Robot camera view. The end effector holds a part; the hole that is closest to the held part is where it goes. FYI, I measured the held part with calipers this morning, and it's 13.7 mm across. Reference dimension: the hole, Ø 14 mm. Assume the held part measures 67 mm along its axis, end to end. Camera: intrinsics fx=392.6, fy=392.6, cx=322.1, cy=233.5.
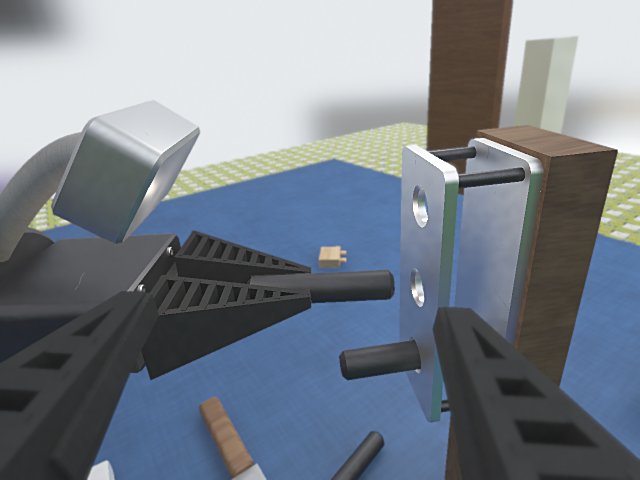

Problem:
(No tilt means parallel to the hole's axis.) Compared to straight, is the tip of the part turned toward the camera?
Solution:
Yes
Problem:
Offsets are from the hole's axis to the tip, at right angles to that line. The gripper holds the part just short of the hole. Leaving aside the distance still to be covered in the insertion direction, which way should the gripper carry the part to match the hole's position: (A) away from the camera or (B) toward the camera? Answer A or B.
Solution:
B
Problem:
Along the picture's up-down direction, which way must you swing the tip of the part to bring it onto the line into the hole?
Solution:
Upward
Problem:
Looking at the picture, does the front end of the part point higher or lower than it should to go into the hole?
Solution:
lower
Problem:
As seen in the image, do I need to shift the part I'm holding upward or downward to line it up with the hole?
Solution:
downward
